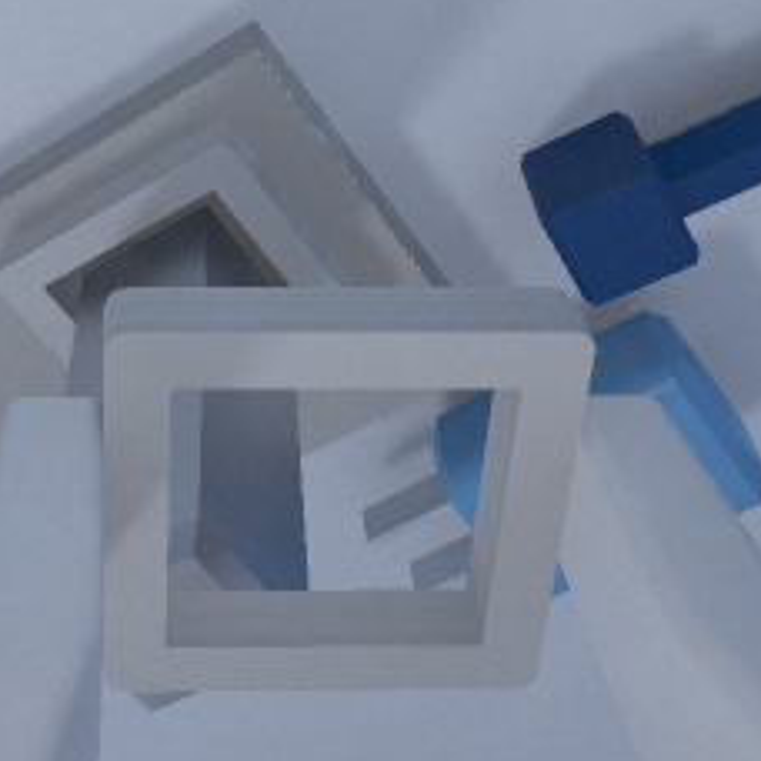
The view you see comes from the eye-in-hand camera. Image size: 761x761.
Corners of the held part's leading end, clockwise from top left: (104, 285), (573, 285), (515, 631), (105, 634)
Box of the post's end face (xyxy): [59, 555, 284, 711]
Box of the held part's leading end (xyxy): [104, 285, 573, 634]
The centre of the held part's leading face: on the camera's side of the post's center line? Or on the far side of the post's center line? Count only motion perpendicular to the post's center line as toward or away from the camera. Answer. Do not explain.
Camera's side
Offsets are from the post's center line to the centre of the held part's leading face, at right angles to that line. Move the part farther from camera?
Yes
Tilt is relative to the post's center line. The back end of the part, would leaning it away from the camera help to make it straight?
Yes
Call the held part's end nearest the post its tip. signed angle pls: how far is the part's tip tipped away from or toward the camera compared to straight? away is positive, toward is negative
+2.5°
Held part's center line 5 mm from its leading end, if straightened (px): (328, 516)
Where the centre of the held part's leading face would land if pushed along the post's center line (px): (321, 433)
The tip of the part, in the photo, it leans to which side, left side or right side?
left
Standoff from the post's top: 4.4 mm
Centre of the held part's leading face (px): (324, 471)
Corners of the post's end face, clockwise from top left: (59, 619), (192, 555), (284, 654), (153, 711)
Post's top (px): (172, 636)
